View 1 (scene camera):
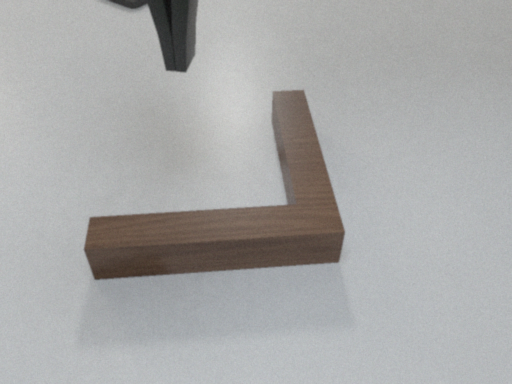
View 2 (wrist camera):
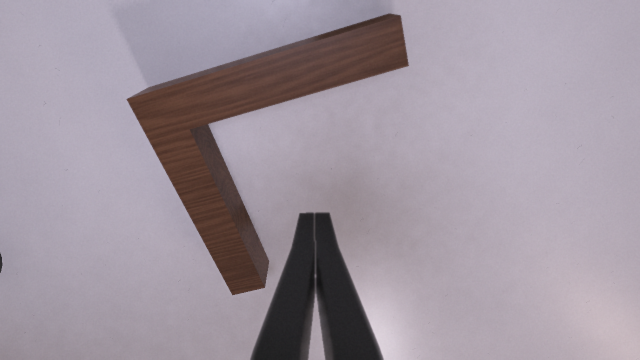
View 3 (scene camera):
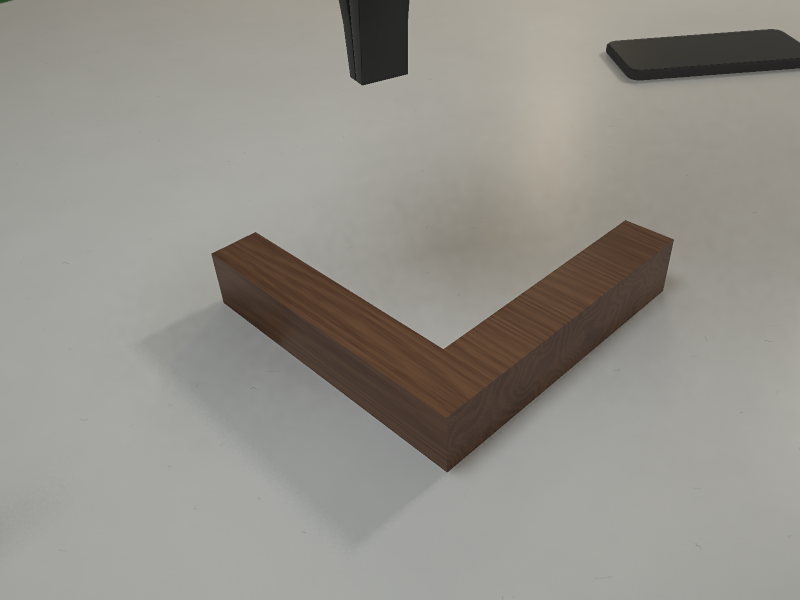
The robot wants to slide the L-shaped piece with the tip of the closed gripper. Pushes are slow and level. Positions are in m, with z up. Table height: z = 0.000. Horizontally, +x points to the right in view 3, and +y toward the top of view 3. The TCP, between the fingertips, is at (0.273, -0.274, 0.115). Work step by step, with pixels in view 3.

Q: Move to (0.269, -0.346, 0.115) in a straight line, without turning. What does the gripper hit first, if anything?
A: Path of the gripper's tip: (379, 75) to (362, 159)
Height above the table: 0.115 m to 0.115 m
Nothing is in the way.
Answer: Nothing
